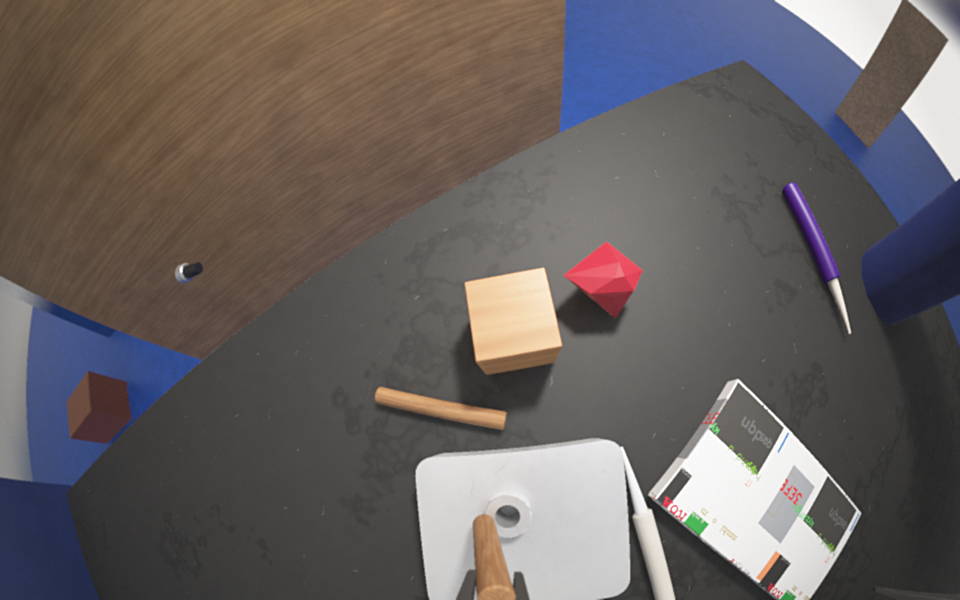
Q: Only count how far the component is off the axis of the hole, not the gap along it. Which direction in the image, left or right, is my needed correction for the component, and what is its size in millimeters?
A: Right, 9 mm

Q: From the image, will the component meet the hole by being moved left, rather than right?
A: No

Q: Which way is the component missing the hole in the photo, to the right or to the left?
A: It's missing it to the left.

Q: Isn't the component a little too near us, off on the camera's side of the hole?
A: No

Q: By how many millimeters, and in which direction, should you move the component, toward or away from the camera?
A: 6 mm toward the camera

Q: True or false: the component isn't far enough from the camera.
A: False

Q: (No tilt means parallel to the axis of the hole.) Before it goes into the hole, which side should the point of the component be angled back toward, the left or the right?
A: It should be angled back toward the right.
